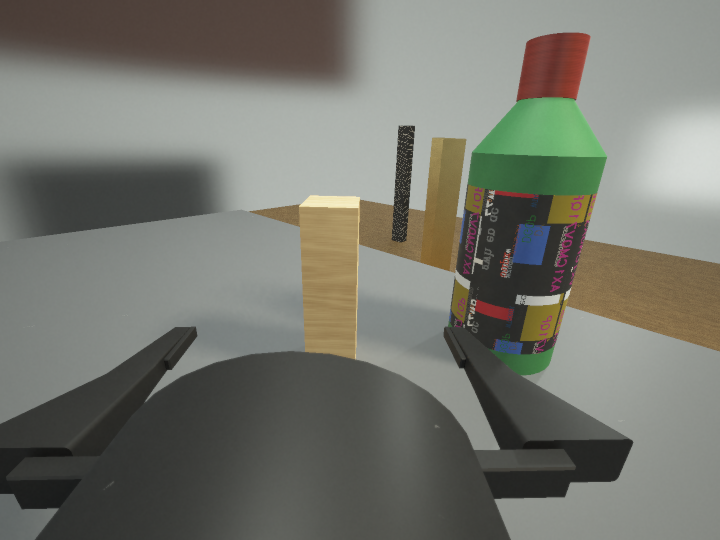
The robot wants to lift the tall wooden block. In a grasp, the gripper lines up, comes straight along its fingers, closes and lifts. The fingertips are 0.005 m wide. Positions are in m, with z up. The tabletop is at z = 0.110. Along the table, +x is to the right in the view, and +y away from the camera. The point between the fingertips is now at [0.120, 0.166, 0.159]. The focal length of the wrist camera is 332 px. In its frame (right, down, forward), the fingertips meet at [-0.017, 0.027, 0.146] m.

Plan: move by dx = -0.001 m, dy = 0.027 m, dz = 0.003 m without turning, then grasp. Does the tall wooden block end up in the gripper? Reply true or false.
false

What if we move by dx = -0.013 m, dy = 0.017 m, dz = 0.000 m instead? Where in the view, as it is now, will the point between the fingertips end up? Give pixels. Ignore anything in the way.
[300, 311]

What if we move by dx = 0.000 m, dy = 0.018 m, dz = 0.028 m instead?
[325, 257]

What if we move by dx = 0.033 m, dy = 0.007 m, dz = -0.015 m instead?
[393, 350]

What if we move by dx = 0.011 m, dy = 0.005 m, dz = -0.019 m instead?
[346, 360]
